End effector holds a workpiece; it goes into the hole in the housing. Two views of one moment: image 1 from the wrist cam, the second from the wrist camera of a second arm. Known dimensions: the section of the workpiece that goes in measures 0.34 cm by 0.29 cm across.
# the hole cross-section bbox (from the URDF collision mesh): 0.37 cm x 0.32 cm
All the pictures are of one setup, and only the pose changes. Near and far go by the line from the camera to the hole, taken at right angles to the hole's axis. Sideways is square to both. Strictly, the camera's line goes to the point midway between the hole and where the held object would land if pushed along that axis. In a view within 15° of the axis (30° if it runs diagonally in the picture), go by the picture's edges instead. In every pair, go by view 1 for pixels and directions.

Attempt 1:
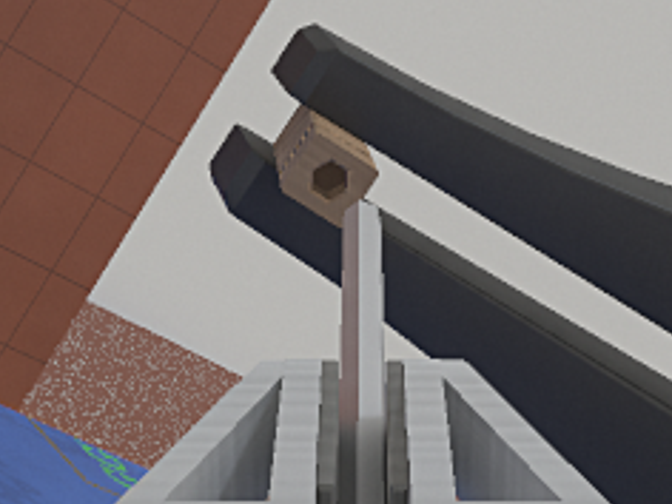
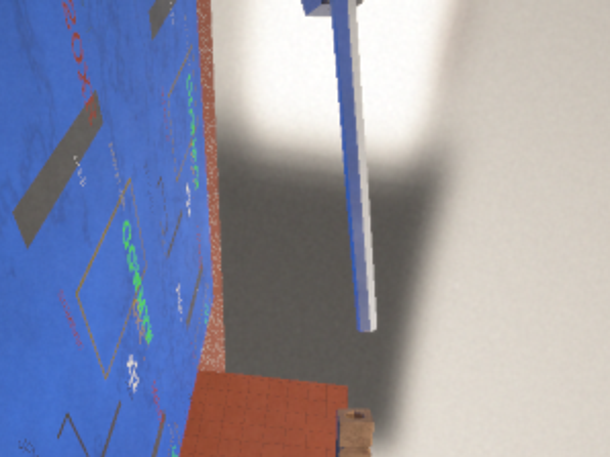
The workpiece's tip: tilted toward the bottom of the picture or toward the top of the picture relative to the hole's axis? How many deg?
Up, 7.3°
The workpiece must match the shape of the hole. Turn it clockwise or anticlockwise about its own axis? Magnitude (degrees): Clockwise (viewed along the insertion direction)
Clockwise, 13.7°
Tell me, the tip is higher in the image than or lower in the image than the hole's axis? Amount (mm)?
0.0 mm
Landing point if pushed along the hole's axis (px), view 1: x=349, y=180
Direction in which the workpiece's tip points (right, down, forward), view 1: [0.00, -0.30, 0.96]

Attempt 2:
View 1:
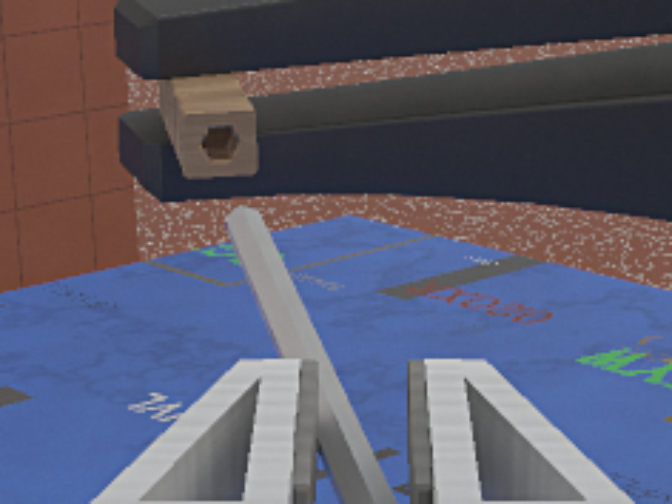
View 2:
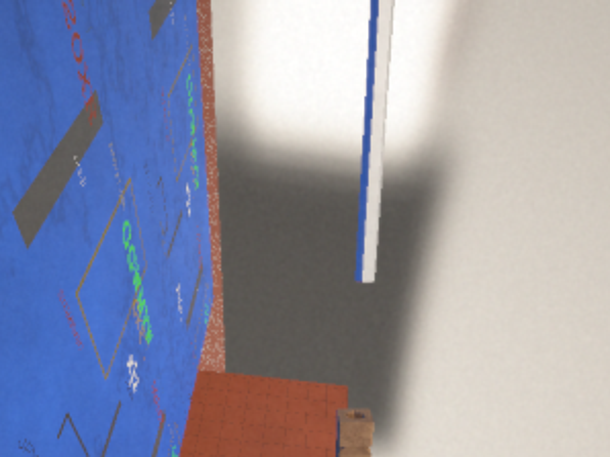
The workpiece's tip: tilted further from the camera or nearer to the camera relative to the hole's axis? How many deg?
0.0°
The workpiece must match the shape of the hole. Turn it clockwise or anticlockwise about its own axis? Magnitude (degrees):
Anticlockwise, 21.7°
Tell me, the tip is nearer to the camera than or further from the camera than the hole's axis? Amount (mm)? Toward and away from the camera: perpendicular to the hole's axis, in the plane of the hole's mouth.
Nearer, 0.8 mm
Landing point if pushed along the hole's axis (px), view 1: x=207, y=141
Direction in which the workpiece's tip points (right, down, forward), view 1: [-0.20, -0.29, 0.94]
